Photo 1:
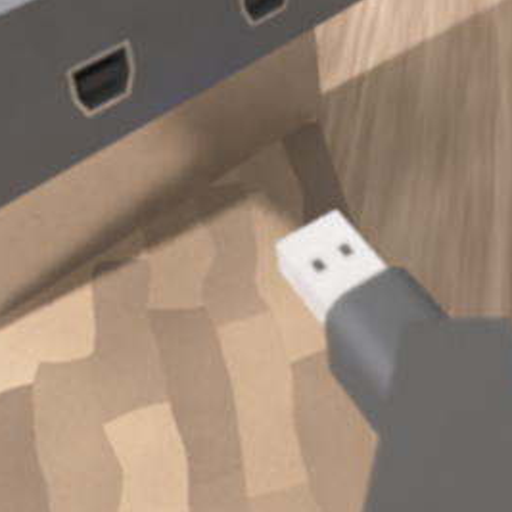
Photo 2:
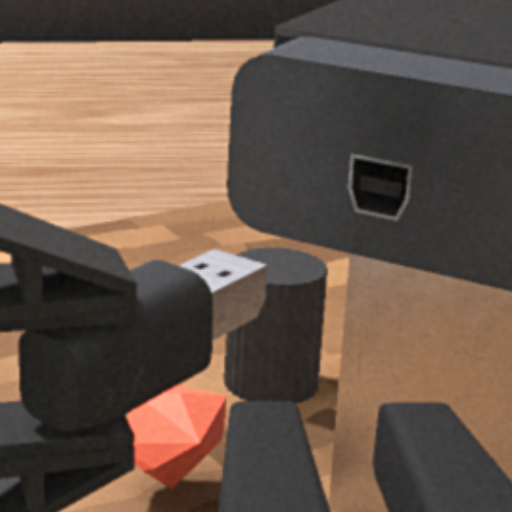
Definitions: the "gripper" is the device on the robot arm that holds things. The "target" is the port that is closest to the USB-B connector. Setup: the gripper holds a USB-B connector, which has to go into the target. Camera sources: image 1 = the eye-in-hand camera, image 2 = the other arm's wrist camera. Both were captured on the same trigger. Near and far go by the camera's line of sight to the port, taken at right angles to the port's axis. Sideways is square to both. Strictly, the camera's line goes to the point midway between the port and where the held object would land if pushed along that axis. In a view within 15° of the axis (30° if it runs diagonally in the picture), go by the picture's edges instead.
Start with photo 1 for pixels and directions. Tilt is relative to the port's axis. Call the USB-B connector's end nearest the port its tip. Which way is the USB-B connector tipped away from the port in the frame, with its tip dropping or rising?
rising
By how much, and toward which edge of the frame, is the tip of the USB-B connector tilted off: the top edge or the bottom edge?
9° toward the top edge
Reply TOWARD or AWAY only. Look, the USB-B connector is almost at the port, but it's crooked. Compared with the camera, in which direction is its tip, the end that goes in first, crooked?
AWAY
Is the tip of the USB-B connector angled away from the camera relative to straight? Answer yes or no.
yes
